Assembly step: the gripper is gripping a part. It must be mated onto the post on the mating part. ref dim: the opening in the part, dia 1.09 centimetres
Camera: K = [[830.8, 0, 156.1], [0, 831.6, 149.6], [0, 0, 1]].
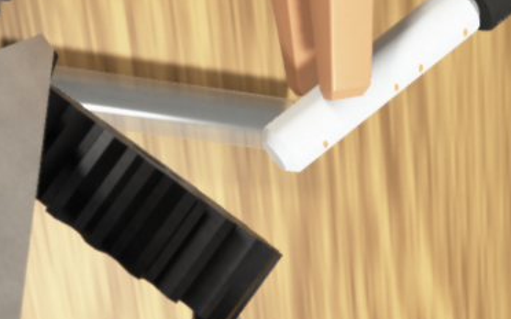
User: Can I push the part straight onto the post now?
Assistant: No. Tilt the part's tail end 16° toward the top of the picture and 7° to the near side, pivoting on its leading end. Move the part 11.0 mm toward the bottom of the picture. Then guide it straight on.
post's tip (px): [273, 155]
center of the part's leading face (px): [158, 163]
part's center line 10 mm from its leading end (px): [123, 211]
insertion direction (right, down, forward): [0.79, -0.61, 0.09]
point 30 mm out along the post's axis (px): [133, 267]
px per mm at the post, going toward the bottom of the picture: 6.0
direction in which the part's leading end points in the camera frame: [0.59, -0.81, -0.01]
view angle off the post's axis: 79°
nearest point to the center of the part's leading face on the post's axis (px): [199, 215]
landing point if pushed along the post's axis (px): [233, 104]
